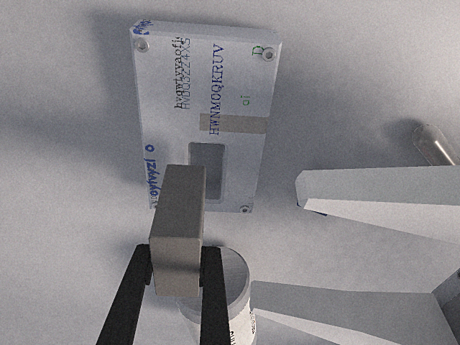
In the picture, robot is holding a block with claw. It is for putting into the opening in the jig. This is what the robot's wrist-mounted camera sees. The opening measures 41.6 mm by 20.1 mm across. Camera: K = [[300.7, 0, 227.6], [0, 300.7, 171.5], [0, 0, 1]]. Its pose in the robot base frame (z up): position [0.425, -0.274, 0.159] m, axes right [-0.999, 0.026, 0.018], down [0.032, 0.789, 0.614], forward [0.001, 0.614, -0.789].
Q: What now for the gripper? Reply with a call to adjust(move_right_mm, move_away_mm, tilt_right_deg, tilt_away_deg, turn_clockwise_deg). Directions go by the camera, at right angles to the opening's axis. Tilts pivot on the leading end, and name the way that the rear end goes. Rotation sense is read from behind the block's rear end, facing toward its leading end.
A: adjust(9.2, -0.5, 0, 0, 0)
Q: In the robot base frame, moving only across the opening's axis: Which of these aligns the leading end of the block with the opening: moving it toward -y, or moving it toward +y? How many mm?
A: +y, 1 mm
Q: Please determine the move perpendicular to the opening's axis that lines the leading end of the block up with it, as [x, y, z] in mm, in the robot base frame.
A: [-9.2, 1.0, 0.0]
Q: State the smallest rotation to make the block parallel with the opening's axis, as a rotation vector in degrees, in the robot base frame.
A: [0, 0, 0]
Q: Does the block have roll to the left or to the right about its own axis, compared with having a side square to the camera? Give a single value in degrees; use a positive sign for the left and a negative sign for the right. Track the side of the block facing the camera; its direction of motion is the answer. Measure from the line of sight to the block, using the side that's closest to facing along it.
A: +6
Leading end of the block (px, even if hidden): (186, 195)
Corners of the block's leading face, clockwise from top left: (167, 164), (205, 166), (203, 221), (170, 220)
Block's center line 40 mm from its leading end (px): (177, 258)
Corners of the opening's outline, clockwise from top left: (187, 144), (225, 146), (220, 202), (188, 200)
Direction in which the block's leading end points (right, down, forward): [-0.01, -0.61, 0.79]
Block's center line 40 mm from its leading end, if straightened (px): (178, 258)
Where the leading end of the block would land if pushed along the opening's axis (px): (189, 174)
